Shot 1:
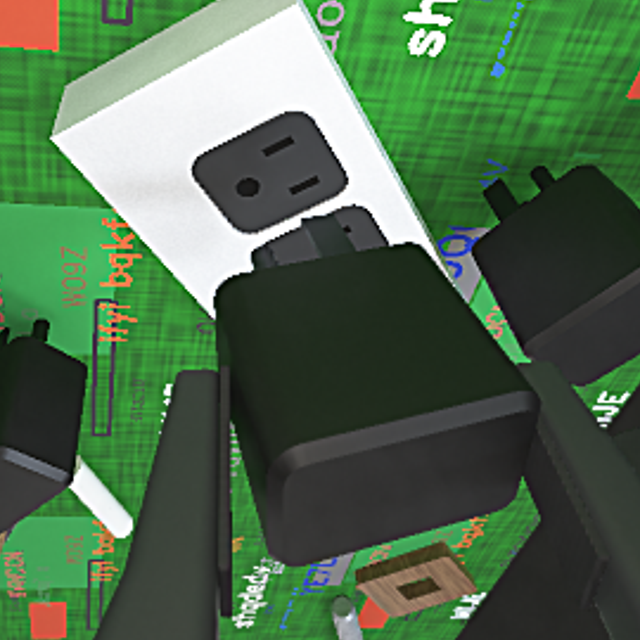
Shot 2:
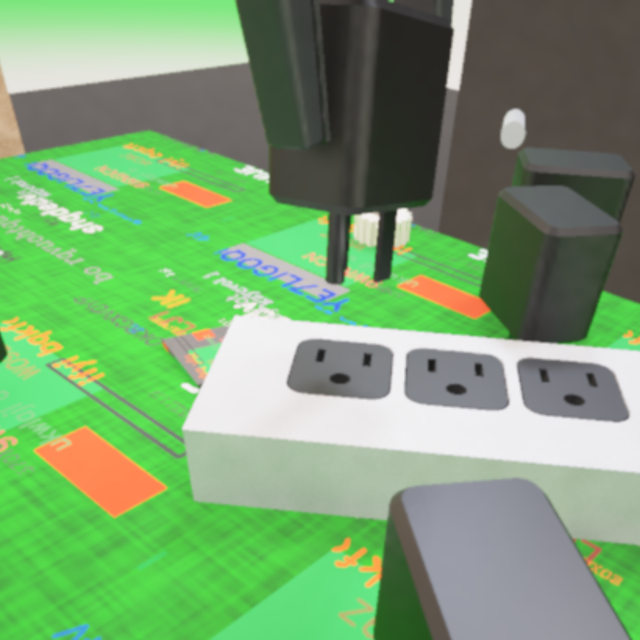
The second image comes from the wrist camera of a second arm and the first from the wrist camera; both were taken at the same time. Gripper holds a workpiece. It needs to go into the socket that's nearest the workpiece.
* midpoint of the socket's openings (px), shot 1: [271, 176]
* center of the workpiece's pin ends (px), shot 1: [290, 248]
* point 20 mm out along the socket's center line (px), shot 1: [282, 238]
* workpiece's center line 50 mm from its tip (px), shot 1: [409, 490]
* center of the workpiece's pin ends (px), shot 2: [348, 279]
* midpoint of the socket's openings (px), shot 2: [342, 367]
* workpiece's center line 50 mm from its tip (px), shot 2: [367, 8]
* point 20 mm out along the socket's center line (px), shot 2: [345, 292]
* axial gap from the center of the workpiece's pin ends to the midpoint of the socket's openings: 22.8 mm
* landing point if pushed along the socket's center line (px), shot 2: [344, 365]
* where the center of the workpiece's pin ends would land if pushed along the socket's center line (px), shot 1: [275, 176]
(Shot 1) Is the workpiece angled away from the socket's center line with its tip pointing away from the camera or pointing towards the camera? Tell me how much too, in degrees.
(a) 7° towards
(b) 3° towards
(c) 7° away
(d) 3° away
d
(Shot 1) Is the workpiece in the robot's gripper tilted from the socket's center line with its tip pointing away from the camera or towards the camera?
away
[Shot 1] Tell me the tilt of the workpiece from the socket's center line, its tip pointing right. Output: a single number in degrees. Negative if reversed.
-10
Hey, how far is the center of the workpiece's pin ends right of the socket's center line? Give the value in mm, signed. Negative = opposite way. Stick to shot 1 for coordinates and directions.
1.0
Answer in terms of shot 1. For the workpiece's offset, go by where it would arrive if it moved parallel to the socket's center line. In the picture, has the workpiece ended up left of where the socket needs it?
No
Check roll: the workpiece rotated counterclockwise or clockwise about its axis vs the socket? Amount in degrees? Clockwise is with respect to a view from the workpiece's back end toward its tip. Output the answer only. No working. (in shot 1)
clockwise, 29°
